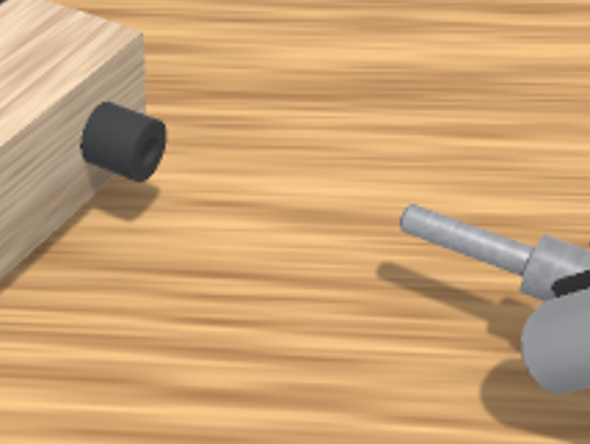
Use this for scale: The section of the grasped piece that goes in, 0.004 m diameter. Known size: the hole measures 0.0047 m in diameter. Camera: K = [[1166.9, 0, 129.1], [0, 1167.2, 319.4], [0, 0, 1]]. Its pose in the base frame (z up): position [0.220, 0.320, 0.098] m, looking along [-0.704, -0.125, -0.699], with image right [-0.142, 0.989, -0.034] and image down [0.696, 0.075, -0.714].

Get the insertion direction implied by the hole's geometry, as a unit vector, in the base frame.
[-0.44, -0.90, 0.00]
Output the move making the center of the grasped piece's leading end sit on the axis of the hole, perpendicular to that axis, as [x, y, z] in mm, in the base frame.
[5.4, -2.6, 0.1]
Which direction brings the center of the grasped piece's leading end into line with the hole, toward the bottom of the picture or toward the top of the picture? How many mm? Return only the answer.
Down, 3.8 mm
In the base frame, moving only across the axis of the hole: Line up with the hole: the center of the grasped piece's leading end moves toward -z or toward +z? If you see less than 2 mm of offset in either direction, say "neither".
neither
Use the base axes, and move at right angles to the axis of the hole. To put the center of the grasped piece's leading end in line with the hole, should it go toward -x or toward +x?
+x
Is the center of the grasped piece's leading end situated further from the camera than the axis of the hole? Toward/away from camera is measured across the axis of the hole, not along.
Yes
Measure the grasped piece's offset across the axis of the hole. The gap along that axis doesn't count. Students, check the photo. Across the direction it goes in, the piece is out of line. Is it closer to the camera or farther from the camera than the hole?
Farther
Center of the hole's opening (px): x=148, y=151
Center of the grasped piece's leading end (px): x=404, y=216
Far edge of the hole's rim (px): x=155, y=153
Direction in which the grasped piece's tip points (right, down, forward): [-0.82, -0.38, 0.43]
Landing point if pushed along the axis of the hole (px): x=171, y=131
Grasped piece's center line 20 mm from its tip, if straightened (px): x=548, y=269
